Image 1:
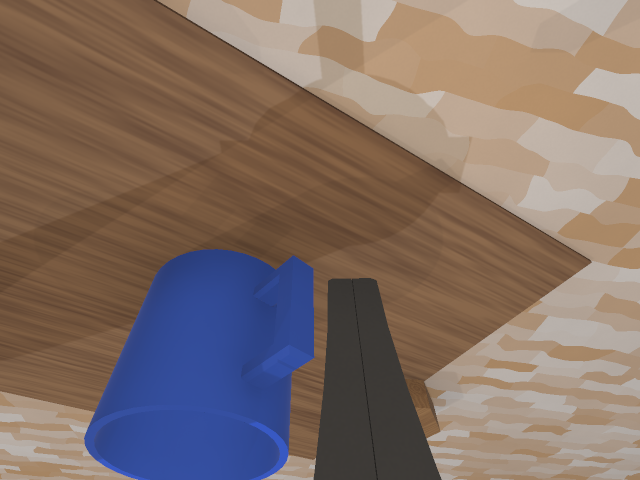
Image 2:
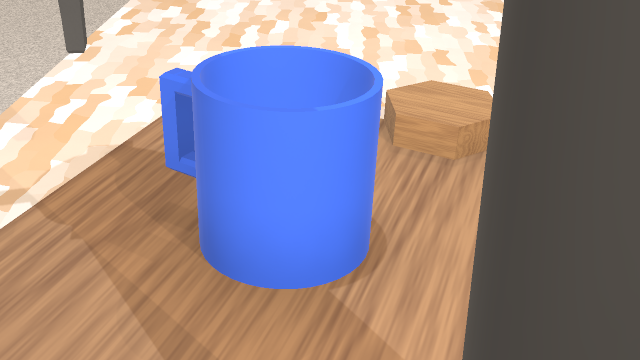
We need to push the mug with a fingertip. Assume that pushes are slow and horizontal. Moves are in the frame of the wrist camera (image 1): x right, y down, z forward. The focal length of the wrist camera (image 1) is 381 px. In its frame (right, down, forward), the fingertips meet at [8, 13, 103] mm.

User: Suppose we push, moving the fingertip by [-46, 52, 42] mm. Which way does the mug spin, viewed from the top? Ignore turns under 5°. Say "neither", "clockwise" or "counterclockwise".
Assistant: neither
